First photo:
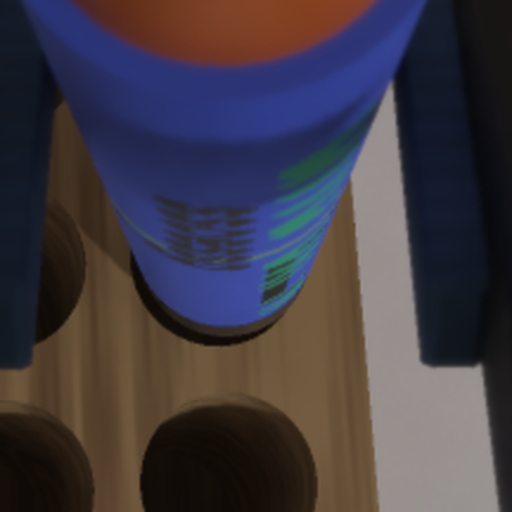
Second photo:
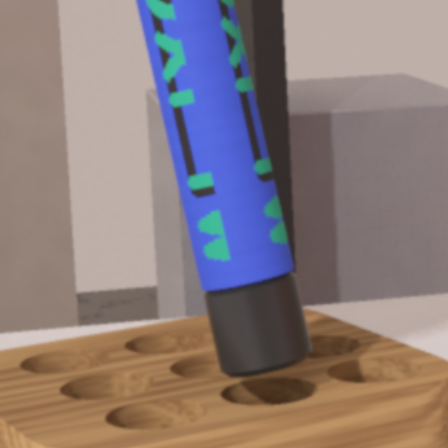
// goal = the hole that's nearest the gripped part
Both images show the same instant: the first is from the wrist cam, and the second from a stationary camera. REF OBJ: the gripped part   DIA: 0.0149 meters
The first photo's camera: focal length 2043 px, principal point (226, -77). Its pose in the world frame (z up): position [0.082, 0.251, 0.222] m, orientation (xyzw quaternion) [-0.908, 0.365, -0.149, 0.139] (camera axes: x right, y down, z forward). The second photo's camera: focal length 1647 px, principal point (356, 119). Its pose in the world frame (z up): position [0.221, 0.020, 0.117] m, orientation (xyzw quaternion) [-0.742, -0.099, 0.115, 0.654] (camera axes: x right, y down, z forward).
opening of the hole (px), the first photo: (216, 259)
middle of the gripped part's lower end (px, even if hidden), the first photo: (225, 250)
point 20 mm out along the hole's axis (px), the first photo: (256, 206)
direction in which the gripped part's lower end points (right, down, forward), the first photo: [0.00, 0.26, 0.97]
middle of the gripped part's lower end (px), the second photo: (267, 366)
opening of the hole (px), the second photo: (269, 391)
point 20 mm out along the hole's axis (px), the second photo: (263, 267)
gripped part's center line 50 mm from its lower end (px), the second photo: (197, 56)
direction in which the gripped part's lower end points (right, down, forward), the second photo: [0.22, 0.98, 0.02]
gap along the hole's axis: 4.1 mm
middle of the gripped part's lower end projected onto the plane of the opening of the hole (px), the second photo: (269, 391)
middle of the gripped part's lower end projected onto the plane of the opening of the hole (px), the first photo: (217, 260)

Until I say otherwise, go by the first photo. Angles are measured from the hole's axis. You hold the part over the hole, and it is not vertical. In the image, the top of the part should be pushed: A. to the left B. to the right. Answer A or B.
B

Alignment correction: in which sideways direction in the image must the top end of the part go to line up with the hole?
Right

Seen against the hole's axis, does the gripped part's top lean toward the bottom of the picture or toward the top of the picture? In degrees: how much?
down, 7°

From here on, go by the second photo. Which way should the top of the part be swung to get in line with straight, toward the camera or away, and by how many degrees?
Toward the camera, 6°

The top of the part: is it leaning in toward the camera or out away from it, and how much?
Out away from the camera, 6 degrees
